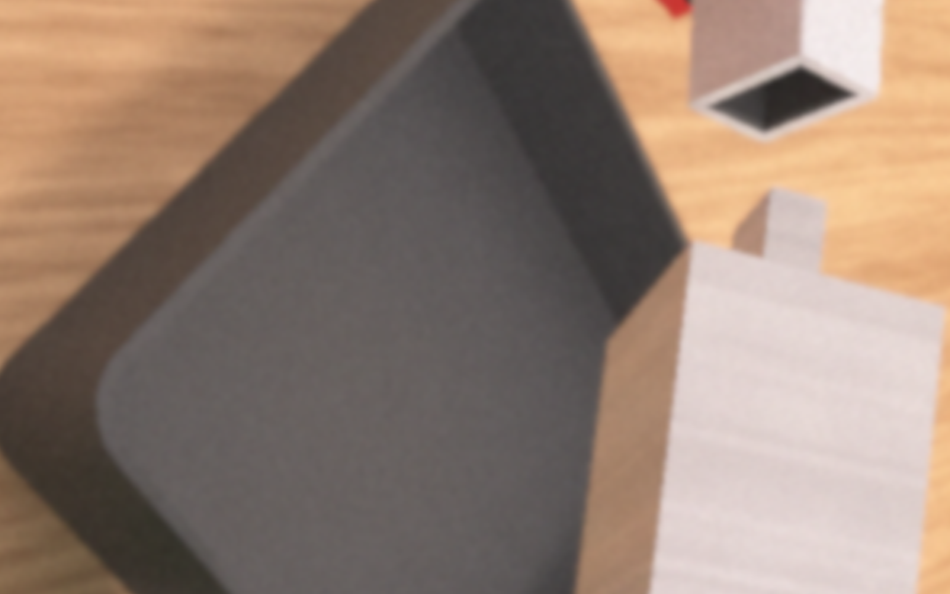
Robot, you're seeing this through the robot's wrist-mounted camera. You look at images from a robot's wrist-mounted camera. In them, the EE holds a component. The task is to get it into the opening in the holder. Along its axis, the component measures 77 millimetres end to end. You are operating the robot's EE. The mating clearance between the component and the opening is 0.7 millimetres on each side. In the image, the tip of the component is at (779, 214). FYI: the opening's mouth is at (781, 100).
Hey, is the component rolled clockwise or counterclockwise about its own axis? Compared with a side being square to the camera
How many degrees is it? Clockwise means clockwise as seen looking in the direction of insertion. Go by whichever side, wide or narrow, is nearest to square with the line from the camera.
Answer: 19° clockwise
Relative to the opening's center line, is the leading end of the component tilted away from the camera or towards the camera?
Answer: away
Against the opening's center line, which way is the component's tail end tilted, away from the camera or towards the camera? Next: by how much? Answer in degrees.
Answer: 5° towards
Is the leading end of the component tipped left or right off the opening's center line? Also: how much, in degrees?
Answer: 4° right
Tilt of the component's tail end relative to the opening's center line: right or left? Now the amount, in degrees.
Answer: 4° left
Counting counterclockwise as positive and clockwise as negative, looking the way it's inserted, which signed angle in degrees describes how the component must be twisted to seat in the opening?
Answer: -24°
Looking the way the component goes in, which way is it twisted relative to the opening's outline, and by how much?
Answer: Counterclockwise, 24°
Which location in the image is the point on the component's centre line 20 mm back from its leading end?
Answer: (756, 410)
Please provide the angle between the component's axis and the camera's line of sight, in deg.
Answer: 64
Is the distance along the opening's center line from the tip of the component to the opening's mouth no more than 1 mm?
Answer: no
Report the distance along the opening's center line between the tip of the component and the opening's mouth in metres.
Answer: 0.0114 m
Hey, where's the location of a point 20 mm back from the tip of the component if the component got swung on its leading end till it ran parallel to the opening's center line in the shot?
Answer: (770, 416)
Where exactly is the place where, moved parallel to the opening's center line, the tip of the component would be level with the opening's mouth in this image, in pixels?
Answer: (784, 100)
